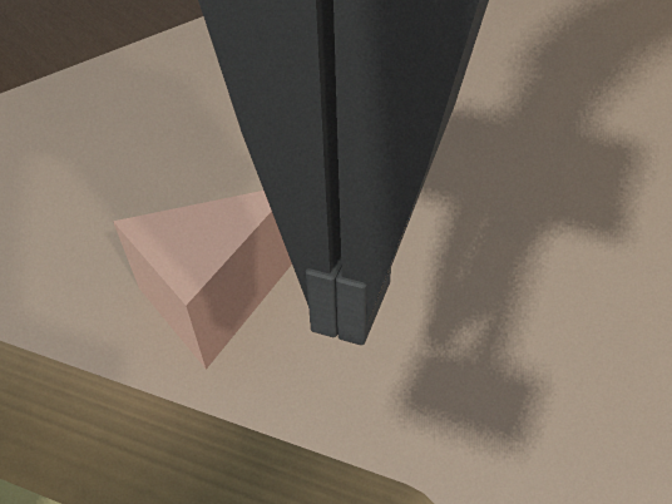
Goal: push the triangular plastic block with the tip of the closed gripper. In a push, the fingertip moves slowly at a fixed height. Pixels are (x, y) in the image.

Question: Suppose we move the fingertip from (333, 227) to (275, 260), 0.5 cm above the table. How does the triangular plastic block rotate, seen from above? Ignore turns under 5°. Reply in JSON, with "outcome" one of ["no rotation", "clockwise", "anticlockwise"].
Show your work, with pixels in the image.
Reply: In the image, it goes mostly left.
The center of mass is at (209, 268). Projected to the push's height, it's at (215, 292).
The push's line passes through the center of mass.
Pushing left, through the center of mass, slides it with almost no turn.
Answer: {"outcome": "no rotation"}
